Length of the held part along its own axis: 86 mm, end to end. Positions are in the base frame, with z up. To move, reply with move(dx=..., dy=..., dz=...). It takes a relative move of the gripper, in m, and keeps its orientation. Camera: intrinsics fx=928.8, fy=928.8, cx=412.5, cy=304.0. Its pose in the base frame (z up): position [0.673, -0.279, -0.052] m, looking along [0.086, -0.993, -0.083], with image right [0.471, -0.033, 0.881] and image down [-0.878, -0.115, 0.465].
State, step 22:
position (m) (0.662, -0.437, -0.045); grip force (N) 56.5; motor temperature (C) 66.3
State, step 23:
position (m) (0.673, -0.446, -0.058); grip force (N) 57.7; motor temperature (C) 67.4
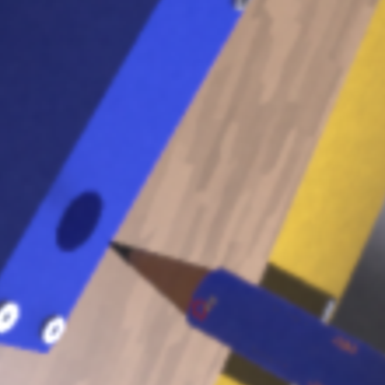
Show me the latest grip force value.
57.7 N
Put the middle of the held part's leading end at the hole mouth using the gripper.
move(dx=0.001, dy=0.001, dz=-0.007)
